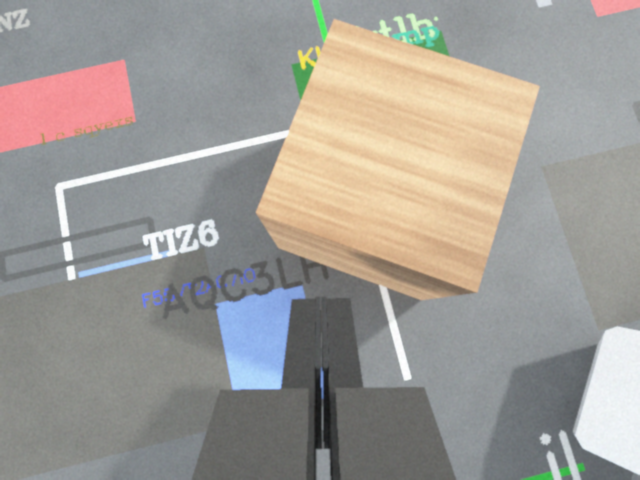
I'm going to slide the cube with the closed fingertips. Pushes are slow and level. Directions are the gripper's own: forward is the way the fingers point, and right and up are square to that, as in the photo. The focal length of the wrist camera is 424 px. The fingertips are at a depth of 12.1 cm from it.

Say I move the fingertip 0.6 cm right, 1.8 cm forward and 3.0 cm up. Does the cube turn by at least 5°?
Yes

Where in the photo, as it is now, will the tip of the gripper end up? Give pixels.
(340, 212)

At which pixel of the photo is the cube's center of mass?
(384, 182)

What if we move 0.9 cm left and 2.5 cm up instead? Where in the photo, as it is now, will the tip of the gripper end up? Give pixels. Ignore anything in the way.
(285, 252)

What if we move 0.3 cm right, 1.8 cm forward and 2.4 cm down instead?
(329, 360)

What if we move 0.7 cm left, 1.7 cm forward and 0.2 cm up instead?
(299, 298)

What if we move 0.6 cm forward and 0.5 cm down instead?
(321, 335)
